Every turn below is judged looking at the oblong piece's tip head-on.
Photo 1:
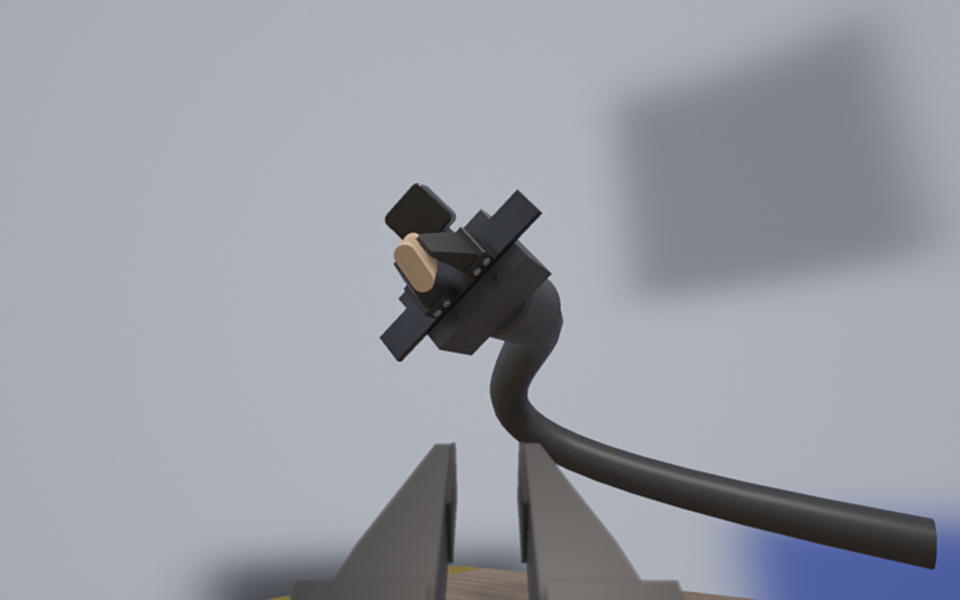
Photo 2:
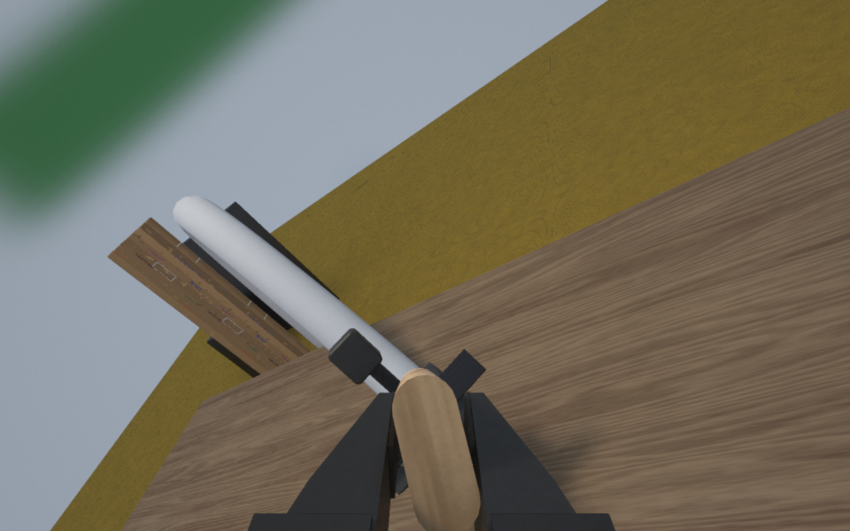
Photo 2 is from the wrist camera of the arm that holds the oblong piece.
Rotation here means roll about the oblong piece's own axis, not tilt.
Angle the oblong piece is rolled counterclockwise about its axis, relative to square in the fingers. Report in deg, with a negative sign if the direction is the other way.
-14
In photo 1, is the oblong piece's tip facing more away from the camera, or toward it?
toward
